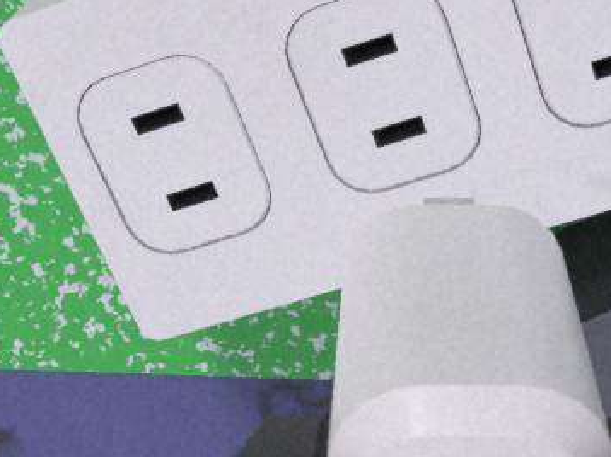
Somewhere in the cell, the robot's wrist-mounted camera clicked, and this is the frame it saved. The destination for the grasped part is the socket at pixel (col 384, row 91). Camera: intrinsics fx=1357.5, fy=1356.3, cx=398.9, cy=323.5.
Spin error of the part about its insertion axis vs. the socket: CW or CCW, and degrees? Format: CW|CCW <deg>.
CW 19

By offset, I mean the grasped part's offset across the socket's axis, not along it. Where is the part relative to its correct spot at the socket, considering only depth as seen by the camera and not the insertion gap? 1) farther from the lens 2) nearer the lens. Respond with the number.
1

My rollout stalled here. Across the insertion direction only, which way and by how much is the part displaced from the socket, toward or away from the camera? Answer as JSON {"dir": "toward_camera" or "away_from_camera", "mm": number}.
{"dir": "away_from_camera", "mm": 9}

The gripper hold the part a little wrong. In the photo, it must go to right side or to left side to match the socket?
Left side

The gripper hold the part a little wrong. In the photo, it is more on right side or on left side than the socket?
Right side

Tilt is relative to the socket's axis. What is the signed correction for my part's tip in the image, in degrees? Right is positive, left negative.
2°
